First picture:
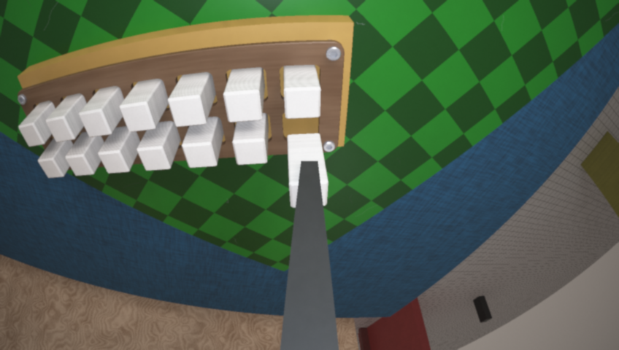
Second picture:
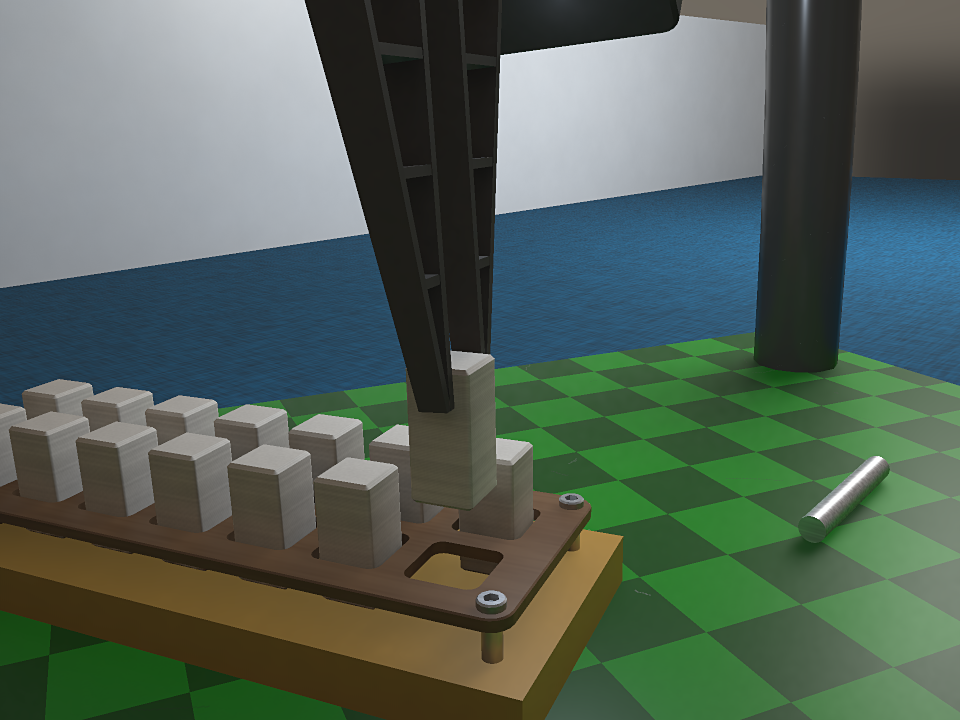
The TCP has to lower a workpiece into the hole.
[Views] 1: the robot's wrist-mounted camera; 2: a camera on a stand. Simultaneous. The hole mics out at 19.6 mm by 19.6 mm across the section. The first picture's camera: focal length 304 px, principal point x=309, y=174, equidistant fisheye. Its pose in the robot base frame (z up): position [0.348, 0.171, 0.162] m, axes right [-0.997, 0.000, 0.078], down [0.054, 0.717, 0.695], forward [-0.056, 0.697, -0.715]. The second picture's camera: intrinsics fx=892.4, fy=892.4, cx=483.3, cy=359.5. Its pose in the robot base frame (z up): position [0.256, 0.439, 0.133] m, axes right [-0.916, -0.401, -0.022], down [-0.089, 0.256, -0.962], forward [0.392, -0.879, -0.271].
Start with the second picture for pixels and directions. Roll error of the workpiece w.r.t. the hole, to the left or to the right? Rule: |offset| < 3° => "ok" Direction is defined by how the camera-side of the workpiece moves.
ok
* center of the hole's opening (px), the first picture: x=301, y=126
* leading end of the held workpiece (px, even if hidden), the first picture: x=303, y=145
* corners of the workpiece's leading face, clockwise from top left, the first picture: x=289, y=135, x=317, y=133, x=317, y=155, x=290, y=156
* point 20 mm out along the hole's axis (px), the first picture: x=303, y=149
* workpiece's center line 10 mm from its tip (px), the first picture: x=305, y=159
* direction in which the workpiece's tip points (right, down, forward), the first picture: [-0.08, -0.70, 0.71]
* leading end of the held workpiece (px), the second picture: x=455, y=495
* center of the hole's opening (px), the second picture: x=454, y=564
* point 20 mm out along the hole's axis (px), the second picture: x=451, y=487
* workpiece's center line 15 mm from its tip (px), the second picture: x=453, y=435
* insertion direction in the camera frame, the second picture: [0.02, 0.96, 0.27]
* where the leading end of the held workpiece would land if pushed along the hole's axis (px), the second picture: x=457, y=562
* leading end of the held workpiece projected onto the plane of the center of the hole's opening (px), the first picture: x=301, y=125
